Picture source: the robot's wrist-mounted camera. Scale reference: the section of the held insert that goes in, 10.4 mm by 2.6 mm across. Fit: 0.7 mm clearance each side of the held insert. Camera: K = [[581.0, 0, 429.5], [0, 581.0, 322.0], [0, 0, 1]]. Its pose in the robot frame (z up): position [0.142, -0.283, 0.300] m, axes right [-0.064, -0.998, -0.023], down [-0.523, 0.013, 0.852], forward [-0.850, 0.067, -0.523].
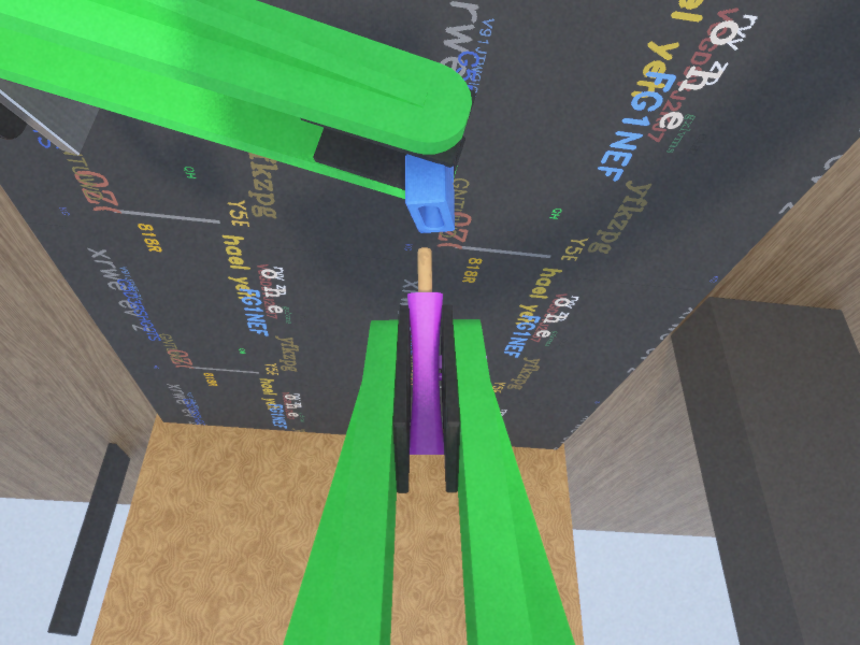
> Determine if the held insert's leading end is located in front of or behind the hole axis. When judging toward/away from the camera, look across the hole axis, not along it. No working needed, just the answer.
In front
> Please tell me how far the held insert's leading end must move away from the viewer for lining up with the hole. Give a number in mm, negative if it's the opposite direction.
1.2
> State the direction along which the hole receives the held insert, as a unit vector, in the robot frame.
[0.33, 0.01, -0.94]
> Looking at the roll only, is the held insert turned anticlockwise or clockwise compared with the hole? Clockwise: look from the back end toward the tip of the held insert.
Clockwise
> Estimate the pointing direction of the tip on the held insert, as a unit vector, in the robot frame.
[0.33, 0.01, -0.94]
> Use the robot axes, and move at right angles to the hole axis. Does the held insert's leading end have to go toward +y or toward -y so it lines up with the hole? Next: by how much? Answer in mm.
-y, 1.3 mm
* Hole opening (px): (431, 218)
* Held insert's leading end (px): (424, 256)
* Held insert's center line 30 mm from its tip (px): (426, 415)
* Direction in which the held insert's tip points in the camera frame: [-0.01, -0.98, 0.22]
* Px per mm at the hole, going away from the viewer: 2.0
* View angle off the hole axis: 67 deg
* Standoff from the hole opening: 8.2 mm
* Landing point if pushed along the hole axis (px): (424, 216)
